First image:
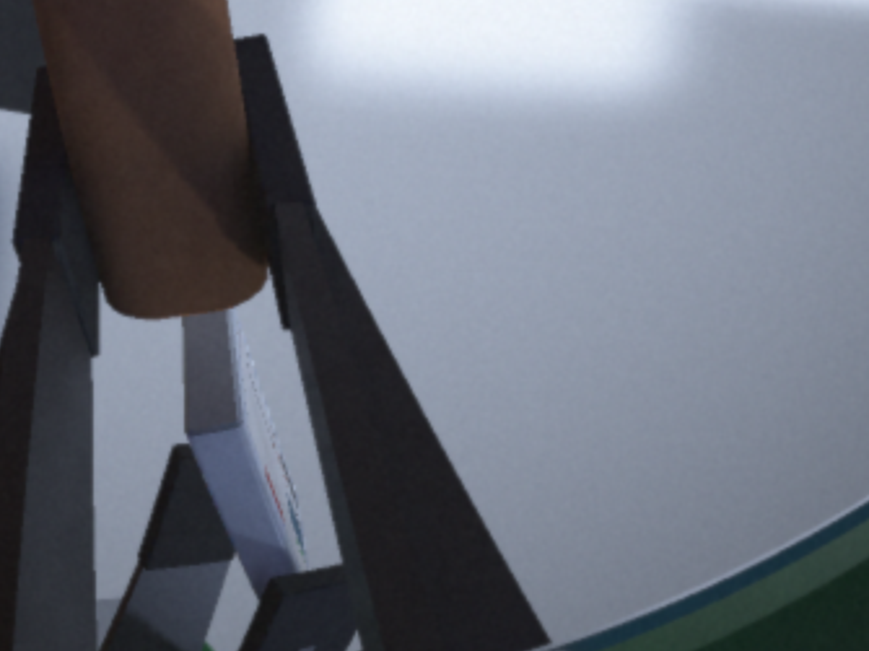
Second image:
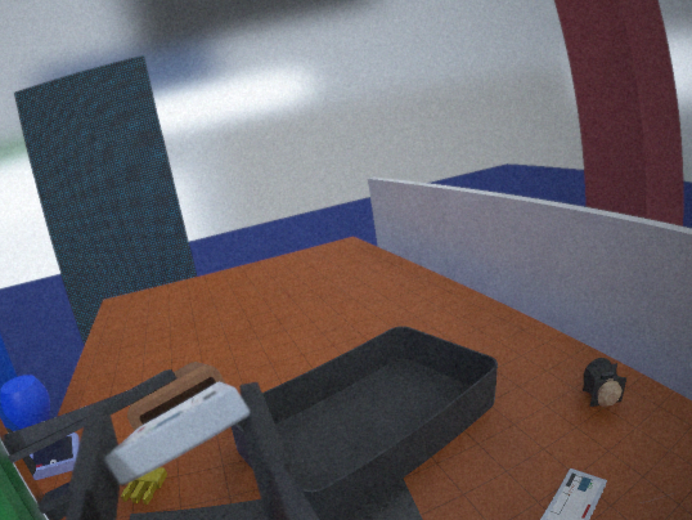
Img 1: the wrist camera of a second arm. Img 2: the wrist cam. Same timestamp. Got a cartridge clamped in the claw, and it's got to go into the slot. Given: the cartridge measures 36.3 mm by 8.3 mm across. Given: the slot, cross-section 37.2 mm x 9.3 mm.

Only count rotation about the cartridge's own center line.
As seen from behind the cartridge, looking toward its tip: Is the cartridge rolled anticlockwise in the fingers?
yes
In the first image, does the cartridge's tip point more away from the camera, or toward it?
toward
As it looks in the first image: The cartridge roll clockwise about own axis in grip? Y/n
yes
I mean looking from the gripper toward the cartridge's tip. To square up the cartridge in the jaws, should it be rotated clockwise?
yes
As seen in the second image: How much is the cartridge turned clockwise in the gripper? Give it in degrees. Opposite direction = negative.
-22
